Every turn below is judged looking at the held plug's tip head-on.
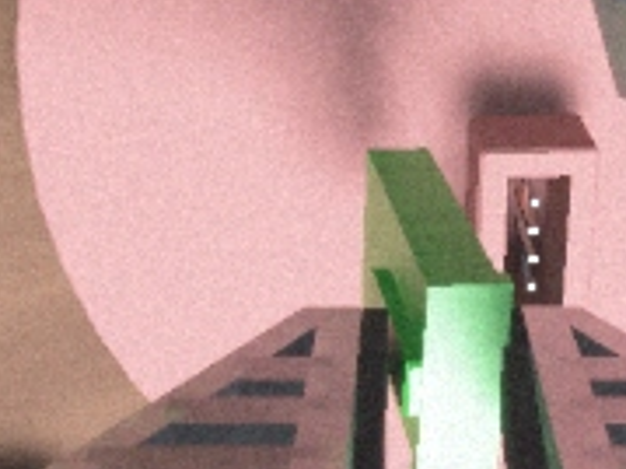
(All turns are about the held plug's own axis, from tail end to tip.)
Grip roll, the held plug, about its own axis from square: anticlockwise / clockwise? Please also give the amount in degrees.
Anticlockwise, 2.8°
